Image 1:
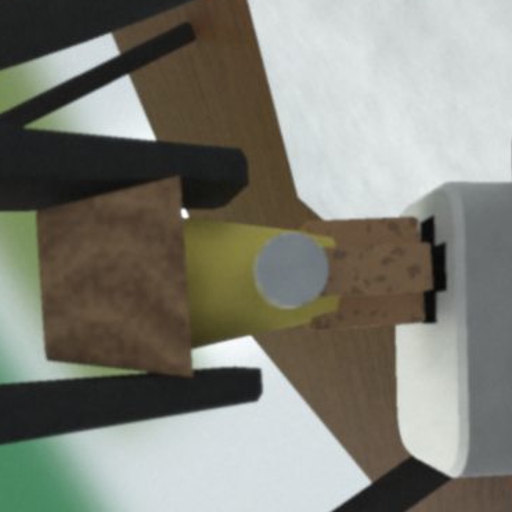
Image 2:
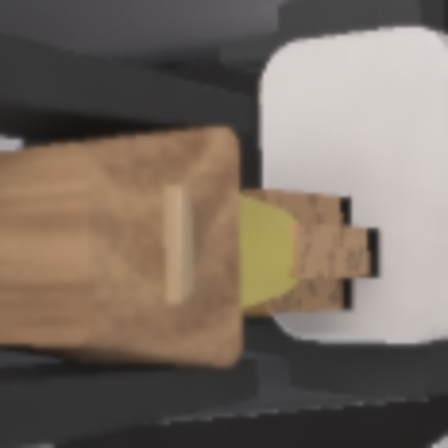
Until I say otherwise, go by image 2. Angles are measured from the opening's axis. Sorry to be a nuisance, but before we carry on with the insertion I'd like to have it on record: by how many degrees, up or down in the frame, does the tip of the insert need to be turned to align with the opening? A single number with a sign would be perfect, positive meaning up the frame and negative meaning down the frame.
+2°
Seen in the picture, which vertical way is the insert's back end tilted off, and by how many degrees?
Up, 2°
